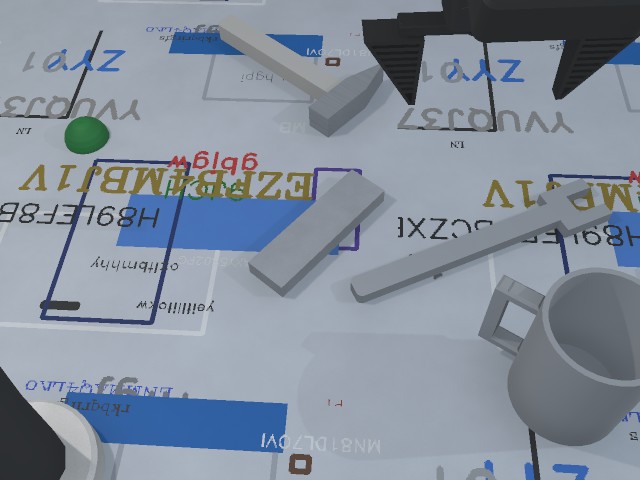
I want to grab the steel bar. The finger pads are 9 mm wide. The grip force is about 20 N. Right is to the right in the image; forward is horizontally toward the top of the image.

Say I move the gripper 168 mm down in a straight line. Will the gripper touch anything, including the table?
Yes.
